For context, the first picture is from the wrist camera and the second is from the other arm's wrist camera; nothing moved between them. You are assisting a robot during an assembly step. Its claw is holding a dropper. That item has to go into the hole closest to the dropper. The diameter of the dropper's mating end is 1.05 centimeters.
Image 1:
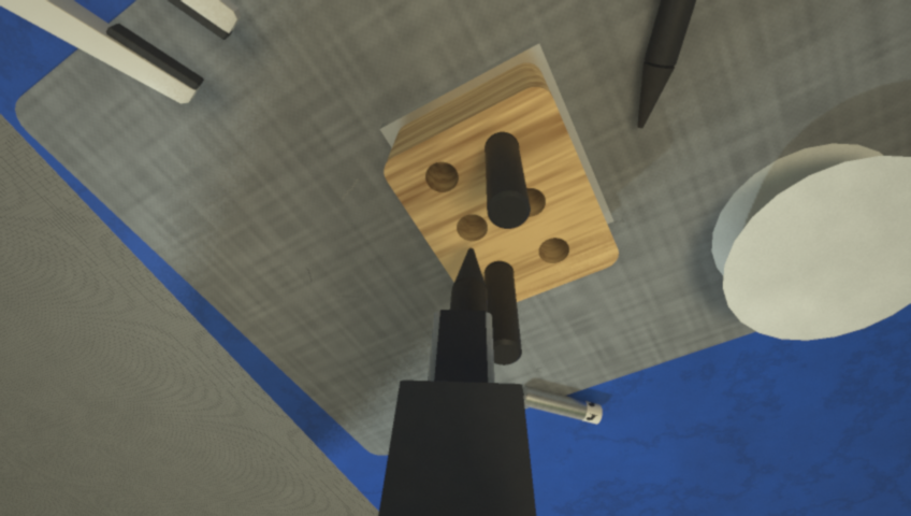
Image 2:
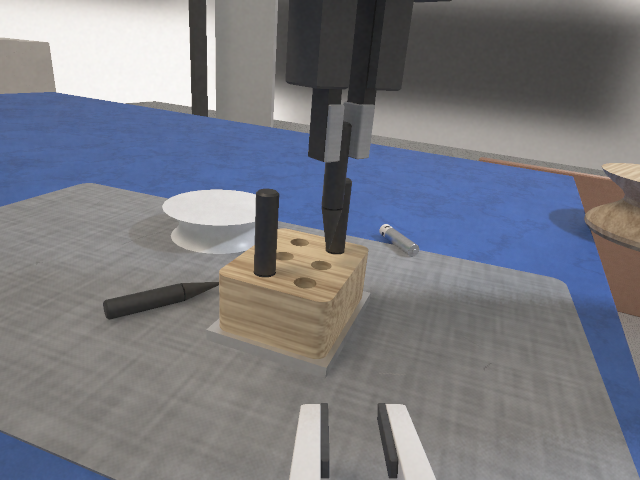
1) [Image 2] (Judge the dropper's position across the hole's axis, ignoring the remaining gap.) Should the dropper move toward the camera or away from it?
toward
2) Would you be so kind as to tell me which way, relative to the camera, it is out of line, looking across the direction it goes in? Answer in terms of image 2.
Away from the camera
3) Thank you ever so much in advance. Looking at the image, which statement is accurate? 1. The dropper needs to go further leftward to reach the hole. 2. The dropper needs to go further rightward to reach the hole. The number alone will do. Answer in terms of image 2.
1
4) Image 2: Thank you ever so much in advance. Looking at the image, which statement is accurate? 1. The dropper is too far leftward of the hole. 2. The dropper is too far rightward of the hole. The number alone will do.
2
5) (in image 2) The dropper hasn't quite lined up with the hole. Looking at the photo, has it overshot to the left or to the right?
It has overshot to the right.
